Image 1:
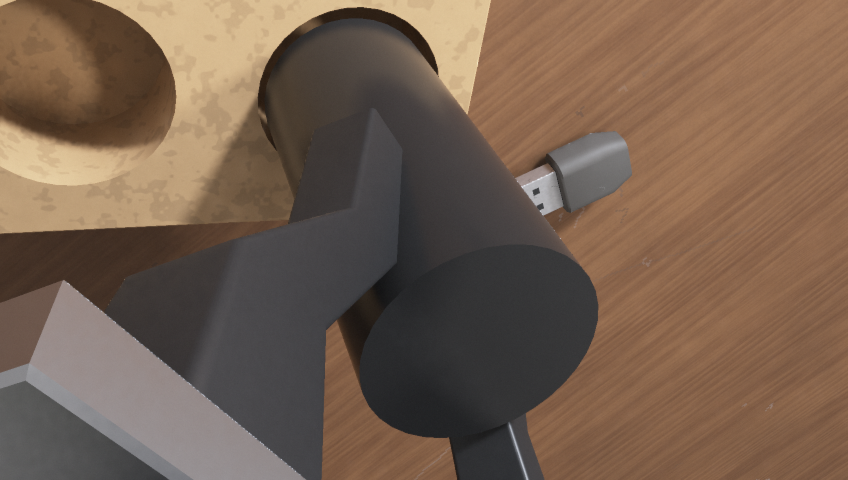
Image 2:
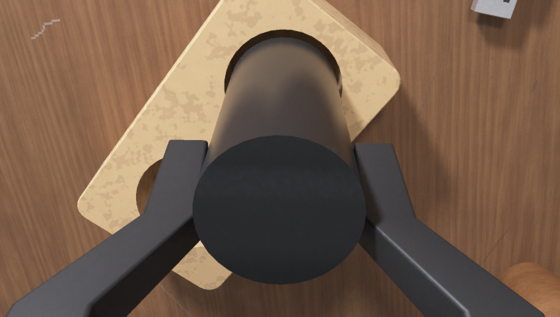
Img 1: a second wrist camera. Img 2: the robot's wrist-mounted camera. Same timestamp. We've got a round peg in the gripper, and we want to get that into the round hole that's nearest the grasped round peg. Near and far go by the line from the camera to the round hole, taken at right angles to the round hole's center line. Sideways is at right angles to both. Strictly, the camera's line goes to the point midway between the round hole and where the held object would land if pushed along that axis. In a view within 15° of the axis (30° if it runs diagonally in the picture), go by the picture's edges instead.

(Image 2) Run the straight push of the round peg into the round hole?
Yes. It's lined up and straight, so push it straight in.
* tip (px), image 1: (349, 99)
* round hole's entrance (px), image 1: (351, 97)
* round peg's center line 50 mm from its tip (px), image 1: (434, 257)
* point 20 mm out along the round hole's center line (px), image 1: (381, 149)
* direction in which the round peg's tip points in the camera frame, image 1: [-0.31, -0.56, 0.77]
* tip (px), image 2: (283, 90)
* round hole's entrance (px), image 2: (283, 88)
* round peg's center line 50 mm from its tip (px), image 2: (280, 167)
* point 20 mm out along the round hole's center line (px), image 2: (283, 112)
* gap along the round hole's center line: 0.3 mm
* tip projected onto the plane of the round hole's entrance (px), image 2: (283, 90)
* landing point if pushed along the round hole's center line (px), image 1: (348, 98)
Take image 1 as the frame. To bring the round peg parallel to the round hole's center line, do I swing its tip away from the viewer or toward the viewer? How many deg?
0°
